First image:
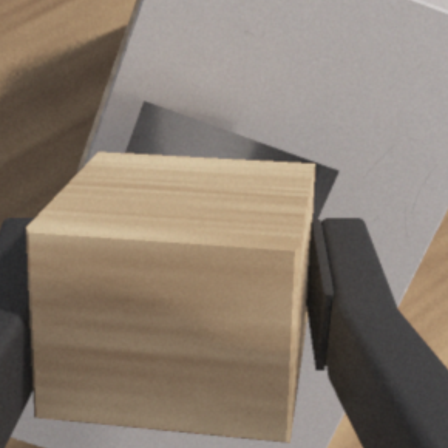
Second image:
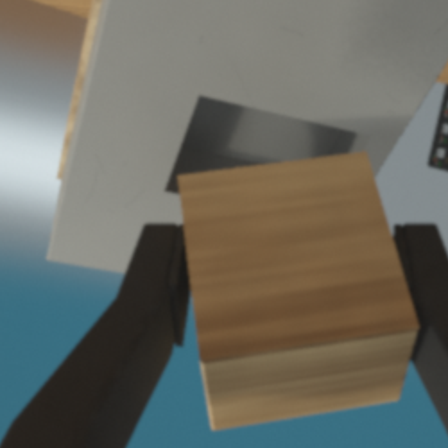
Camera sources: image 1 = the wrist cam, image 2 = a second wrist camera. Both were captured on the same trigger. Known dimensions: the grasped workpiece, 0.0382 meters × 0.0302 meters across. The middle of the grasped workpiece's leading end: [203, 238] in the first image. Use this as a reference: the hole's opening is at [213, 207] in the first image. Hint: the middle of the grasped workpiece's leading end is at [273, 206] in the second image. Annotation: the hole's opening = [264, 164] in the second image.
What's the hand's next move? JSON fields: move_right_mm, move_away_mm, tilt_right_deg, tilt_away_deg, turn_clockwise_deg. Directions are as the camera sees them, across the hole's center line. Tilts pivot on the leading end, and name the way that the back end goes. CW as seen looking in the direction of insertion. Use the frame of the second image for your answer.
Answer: {"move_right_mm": -1.5, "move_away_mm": 0.5, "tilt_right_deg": -7, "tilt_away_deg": -4, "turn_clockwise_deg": 20}
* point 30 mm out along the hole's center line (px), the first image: [210, 278]
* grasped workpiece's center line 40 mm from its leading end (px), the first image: [161, 333]
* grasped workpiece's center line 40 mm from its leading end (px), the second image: [307, 376]
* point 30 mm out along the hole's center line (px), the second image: [268, 271]
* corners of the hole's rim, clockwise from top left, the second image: [199, 95], [371, 135], [320, 222], [164, 191]
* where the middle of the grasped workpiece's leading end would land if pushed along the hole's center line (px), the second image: [271, 162]
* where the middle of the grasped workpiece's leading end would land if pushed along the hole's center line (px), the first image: [205, 209]
